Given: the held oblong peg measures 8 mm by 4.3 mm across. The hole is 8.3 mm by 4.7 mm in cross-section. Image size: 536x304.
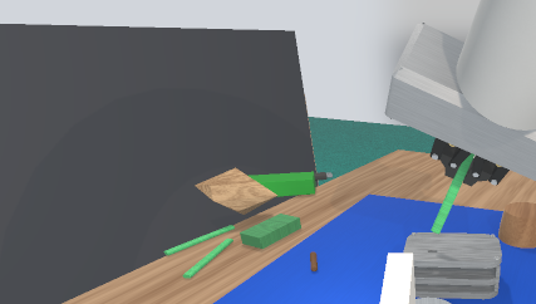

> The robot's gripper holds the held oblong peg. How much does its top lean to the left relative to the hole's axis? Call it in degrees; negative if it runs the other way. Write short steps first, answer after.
Leading end at [435, 232]
50 mm back along its center line: [458, 178]
If it were straight, that would be at [435, 174]
The difference has a component of 23.5 px to the right
At about 1.27 px/mm, that's 23.5 / 1.27 = 18.5 mm
Its top leans asin(18.5 / 50) = 22° that way, so its leading end points to the left
Answer: -22
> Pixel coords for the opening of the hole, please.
[432, 251]
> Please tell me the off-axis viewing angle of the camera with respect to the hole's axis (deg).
62 degrees
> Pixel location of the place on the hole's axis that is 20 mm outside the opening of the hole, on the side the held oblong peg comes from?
[432, 230]
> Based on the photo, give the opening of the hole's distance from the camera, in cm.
34.1 cm
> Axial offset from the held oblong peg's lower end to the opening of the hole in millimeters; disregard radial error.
17.1 mm
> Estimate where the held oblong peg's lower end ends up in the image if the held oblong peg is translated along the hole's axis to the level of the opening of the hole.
[435, 249]
